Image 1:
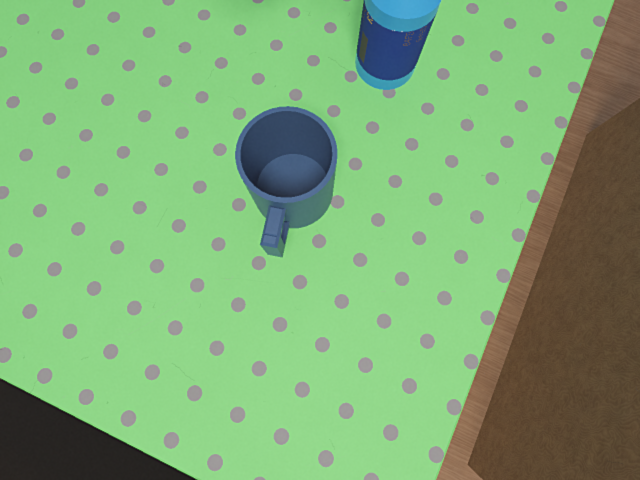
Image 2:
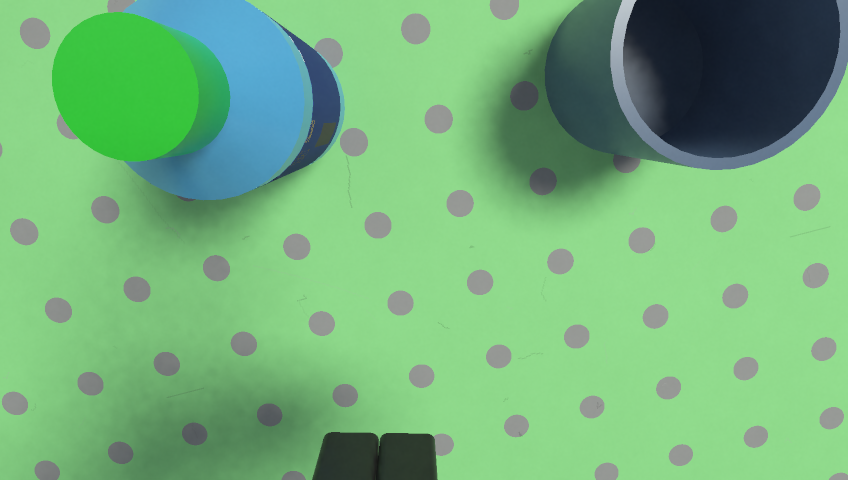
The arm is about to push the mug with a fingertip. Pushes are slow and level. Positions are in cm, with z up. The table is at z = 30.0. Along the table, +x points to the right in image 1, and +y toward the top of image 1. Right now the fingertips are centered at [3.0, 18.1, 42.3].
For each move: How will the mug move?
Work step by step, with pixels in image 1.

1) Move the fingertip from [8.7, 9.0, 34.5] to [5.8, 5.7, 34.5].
Center of mass: [289, 183]
Path: [350, 114] to [312, 155]
Looking along the push, its line passes 0.1 cm left of the center of mass.
That leaves almost no lever to turn it.
Answer: It slides along with almost no turn.
